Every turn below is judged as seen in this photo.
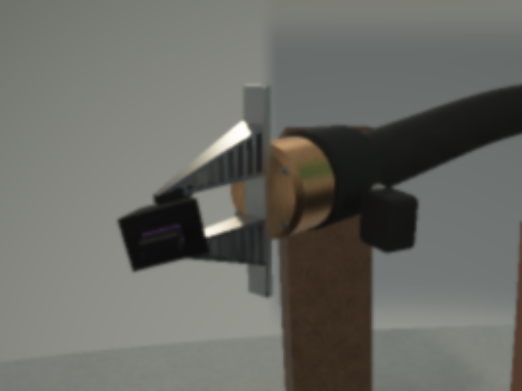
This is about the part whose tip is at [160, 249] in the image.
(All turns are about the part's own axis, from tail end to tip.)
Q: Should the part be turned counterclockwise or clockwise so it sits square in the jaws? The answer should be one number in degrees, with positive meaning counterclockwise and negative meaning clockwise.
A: -9
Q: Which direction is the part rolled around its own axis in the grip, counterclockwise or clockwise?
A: Counterclockwise
